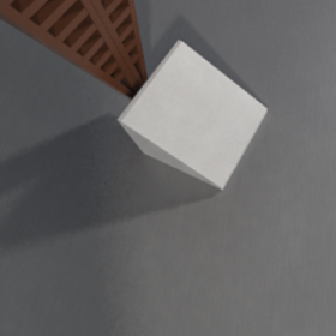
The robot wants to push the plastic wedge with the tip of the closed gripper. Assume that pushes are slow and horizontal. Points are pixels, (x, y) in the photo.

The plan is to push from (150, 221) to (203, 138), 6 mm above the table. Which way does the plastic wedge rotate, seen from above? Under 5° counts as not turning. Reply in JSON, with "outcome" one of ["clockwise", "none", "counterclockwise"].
{"outcome": "counterclockwise"}
